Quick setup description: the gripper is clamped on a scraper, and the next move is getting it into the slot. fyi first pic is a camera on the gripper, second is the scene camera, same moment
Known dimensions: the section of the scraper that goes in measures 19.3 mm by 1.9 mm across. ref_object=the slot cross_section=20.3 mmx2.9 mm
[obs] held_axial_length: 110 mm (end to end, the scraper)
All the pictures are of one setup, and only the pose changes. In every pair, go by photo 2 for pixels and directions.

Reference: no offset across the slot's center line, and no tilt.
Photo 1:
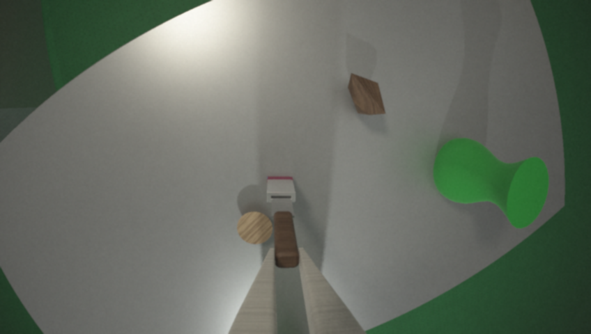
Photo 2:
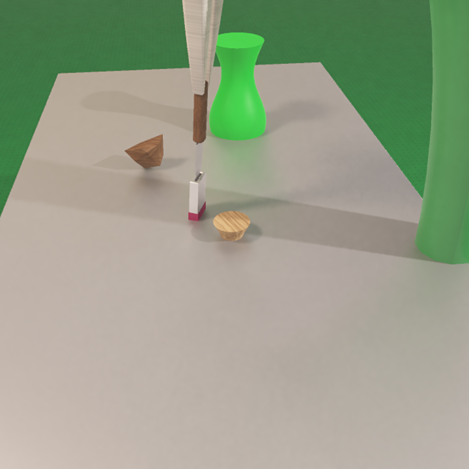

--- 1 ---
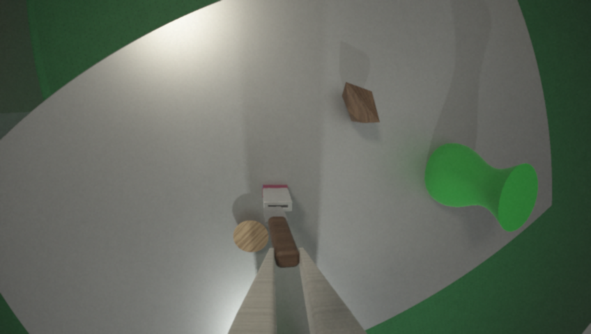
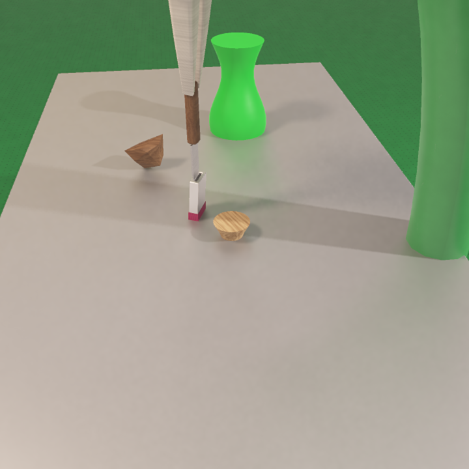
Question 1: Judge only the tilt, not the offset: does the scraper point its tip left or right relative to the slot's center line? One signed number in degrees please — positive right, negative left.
4
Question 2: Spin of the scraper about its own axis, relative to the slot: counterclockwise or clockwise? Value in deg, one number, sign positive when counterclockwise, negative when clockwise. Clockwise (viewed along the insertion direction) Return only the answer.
0
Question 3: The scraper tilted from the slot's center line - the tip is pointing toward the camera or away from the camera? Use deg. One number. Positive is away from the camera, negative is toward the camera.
-3

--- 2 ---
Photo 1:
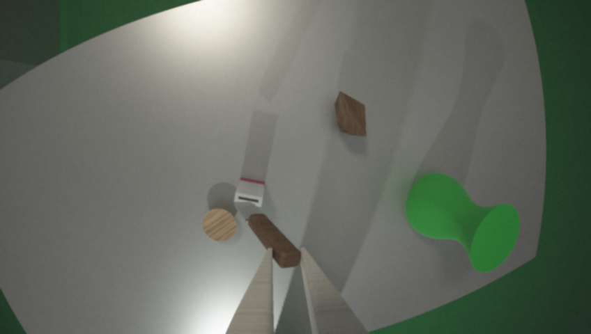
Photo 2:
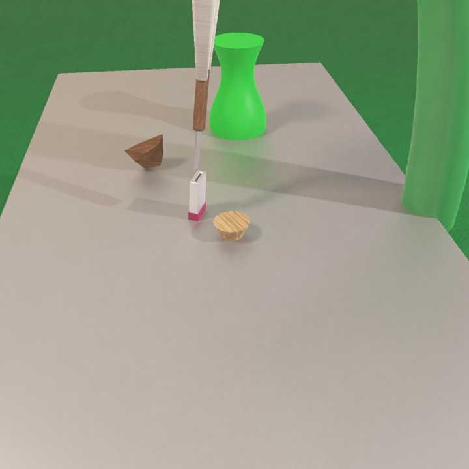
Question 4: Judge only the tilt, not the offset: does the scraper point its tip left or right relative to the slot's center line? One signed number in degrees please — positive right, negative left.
-3
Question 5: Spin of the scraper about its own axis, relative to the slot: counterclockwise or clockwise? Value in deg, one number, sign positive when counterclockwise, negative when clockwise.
3
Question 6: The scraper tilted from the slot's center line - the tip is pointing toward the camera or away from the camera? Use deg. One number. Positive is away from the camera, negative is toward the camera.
-21
